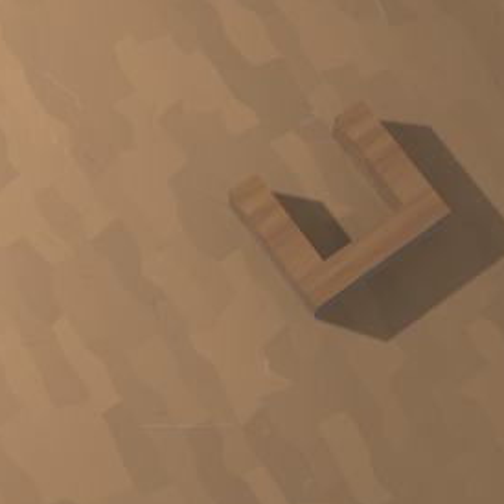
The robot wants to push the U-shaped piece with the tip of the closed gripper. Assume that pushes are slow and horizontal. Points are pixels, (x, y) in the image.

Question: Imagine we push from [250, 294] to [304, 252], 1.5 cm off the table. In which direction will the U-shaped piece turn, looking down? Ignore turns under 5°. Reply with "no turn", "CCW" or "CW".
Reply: no turn
